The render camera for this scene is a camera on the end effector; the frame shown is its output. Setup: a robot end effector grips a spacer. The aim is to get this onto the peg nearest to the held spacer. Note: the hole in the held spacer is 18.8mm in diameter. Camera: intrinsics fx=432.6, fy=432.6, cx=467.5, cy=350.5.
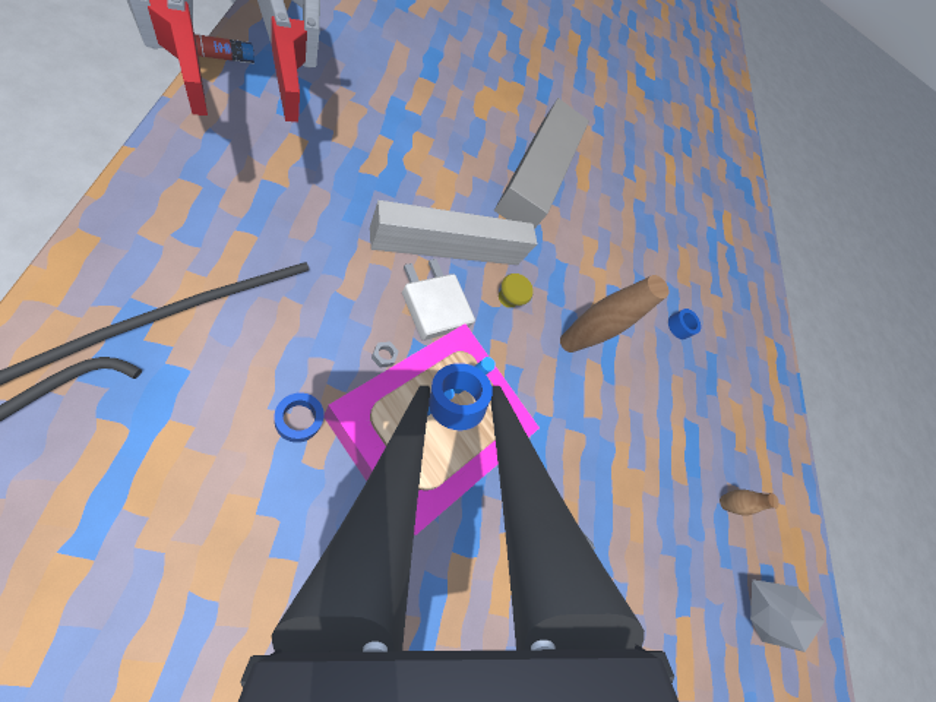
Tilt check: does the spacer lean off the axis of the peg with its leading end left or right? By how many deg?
right, 11.9°

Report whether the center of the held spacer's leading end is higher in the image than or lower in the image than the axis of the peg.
lower

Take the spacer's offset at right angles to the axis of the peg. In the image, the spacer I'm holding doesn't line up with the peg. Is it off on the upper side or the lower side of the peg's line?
lower

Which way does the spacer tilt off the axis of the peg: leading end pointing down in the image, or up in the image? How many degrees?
down, 16.8°

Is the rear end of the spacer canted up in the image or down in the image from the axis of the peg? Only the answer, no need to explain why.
up

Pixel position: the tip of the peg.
(446, 392)

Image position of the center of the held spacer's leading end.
(457, 404)

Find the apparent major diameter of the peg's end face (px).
16 px

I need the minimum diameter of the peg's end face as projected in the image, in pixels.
14 px

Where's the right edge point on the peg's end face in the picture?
(454, 393)

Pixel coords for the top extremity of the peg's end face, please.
(446, 385)

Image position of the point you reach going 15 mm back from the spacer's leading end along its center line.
(462, 387)

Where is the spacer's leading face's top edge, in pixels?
(456, 381)

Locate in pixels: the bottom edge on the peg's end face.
(446, 400)

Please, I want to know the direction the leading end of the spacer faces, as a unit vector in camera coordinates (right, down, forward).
[-0.16, 0.62, 0.77]

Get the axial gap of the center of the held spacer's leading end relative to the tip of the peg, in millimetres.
14 mm

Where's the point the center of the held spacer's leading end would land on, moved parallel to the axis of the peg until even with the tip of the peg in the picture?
(448, 411)
